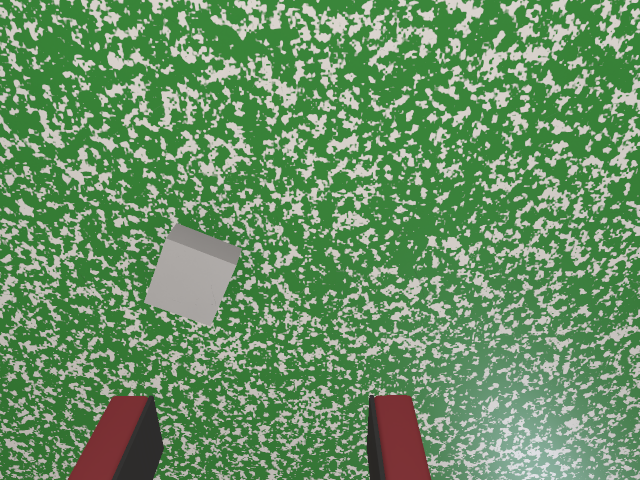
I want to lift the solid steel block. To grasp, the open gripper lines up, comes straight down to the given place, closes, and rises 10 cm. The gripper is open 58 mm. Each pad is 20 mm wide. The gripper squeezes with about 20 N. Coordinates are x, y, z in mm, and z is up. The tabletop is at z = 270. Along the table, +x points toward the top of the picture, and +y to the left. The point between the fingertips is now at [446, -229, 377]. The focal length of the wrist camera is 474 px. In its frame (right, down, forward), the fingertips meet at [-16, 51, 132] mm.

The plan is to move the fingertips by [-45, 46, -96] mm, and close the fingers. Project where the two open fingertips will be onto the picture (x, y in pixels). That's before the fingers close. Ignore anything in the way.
[139, 339] and [255, 339]

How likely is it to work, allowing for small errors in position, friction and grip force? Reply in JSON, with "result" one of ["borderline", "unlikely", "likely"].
{"result": "unlikely"}
